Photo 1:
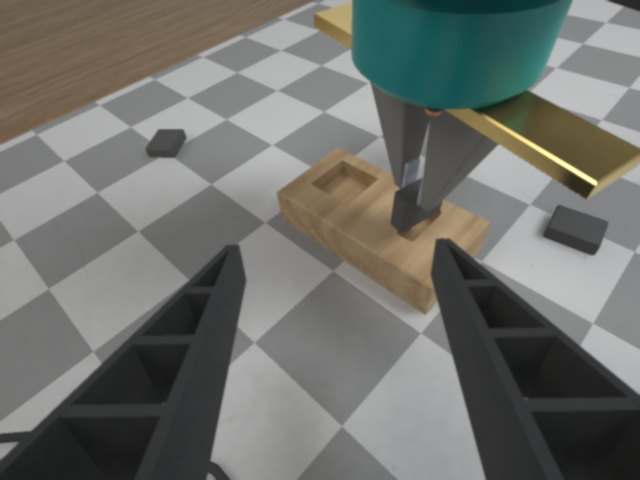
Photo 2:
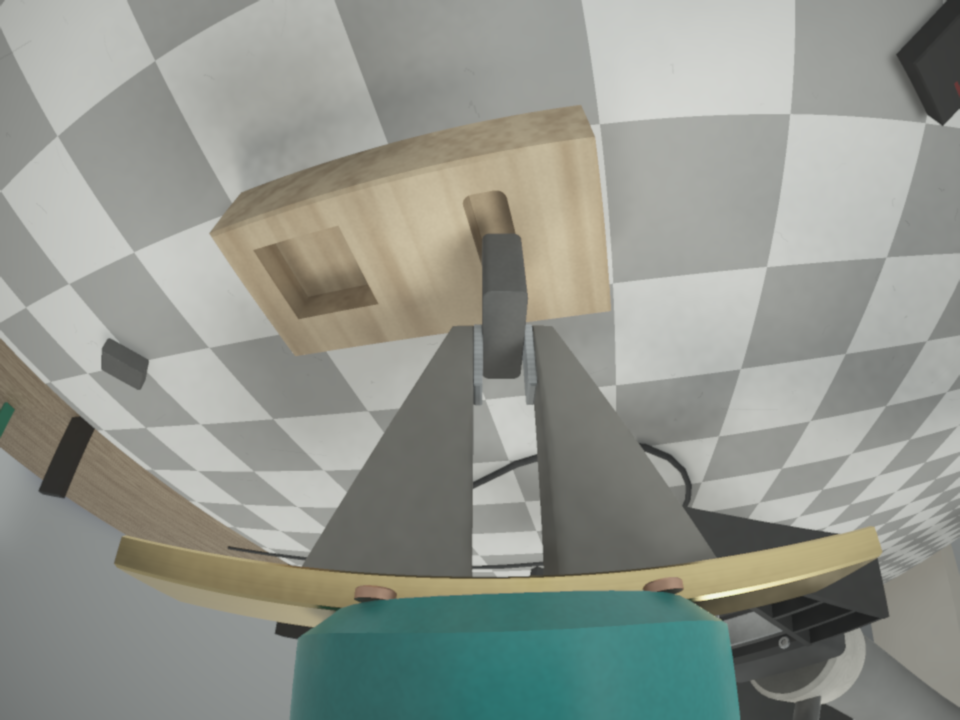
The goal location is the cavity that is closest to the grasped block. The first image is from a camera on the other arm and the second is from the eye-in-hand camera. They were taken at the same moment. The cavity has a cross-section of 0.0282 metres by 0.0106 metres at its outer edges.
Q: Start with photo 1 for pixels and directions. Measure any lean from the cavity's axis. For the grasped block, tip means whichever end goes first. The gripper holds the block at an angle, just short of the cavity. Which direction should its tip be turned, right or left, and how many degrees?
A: Right, 2 degrees
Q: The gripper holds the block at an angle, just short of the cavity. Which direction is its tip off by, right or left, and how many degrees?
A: Left, 2 degrees
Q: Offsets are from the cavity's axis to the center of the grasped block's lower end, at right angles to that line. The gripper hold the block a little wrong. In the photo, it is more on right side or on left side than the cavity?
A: Left side
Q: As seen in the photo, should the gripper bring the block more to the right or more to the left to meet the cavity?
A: It should bring it more to the right.
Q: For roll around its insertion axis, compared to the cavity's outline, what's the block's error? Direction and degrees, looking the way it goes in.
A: Clockwise 14°
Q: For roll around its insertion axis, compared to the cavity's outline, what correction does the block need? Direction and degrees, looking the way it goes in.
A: Counterclockwise 14°
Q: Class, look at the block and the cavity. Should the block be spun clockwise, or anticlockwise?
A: anticlockwise
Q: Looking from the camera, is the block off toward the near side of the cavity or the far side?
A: Near side
